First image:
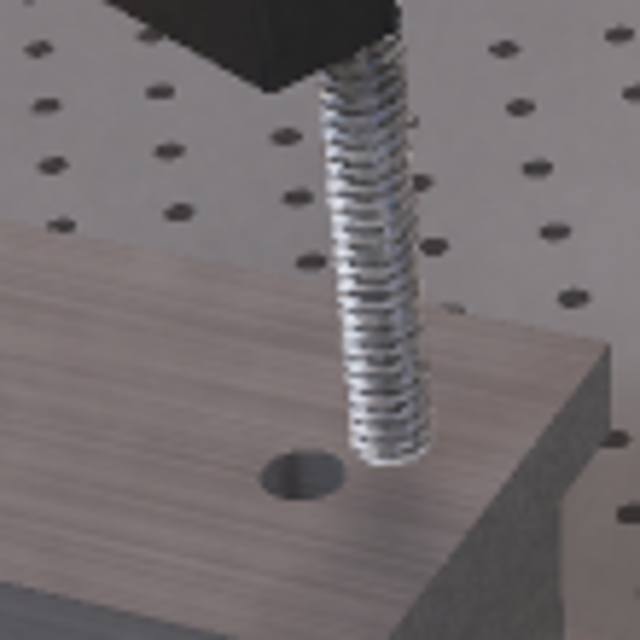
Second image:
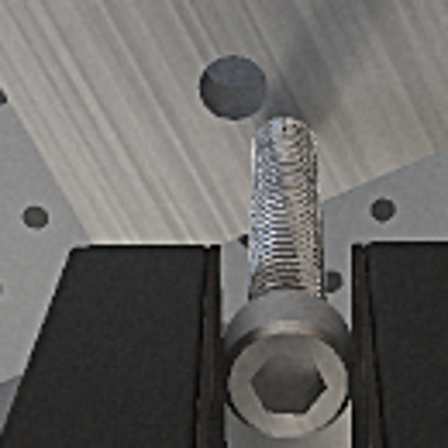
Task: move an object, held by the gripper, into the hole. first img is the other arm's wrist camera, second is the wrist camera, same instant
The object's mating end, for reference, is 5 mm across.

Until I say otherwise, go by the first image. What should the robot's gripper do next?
Move the object 5.3 mm to the left and 0.8 mm further from the camera. Then guide it straight in.
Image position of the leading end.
(392,445)
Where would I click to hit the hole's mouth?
(303,475)
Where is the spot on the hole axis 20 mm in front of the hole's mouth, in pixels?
(282,185)
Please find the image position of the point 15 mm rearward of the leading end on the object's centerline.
(373,223)
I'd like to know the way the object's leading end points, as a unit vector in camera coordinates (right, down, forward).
[0.15, 0.77, 0.62]
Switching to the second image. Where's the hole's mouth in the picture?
(233,88)
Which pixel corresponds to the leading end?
(284,146)
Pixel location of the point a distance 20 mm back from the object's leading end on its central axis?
(286,260)
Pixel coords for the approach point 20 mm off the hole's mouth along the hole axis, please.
(228,203)
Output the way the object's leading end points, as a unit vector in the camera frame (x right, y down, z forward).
[-0.05, -0.43, 0.90]
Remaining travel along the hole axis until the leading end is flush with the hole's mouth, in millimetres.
2.2 mm
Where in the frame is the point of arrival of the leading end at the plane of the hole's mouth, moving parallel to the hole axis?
(284,134)
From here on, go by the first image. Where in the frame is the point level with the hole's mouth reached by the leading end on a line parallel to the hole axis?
(394,476)
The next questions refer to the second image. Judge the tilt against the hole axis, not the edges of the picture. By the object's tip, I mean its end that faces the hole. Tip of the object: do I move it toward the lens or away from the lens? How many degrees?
Toward the lens, 2°
